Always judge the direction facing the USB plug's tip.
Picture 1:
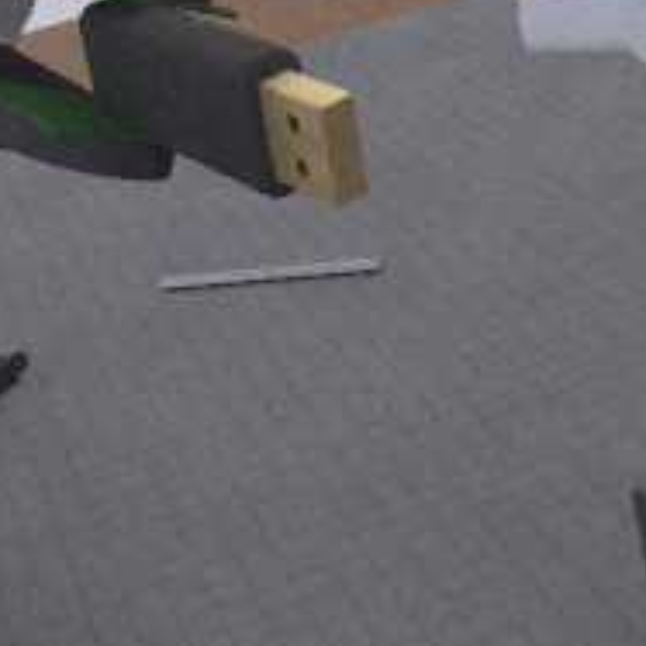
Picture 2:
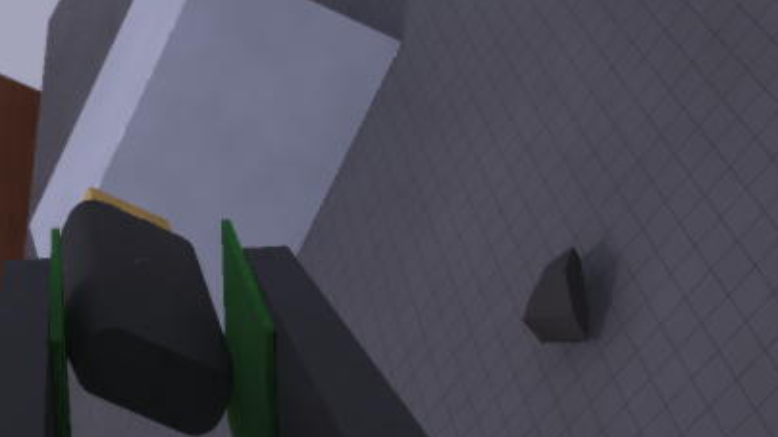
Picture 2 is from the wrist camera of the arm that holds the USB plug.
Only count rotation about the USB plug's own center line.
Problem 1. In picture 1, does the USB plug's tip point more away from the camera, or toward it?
toward
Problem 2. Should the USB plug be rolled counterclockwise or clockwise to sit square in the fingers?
clockwise
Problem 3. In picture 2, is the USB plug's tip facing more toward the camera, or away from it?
away
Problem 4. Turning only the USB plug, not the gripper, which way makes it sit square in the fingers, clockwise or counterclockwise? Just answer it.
clockwise
